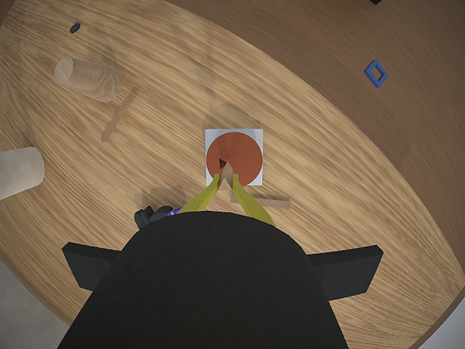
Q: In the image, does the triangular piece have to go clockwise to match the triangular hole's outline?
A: No.
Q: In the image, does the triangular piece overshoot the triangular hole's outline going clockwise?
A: Yes.
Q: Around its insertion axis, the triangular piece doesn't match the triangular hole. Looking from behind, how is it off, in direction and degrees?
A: Clockwise by 28°
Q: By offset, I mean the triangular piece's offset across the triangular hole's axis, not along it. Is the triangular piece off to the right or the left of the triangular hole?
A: It's off to the right.
